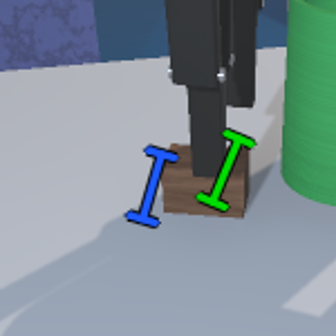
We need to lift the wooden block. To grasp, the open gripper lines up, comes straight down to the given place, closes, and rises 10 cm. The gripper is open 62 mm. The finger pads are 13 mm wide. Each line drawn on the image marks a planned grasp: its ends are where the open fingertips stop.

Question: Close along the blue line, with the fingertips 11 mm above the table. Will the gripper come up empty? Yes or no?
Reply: Yes
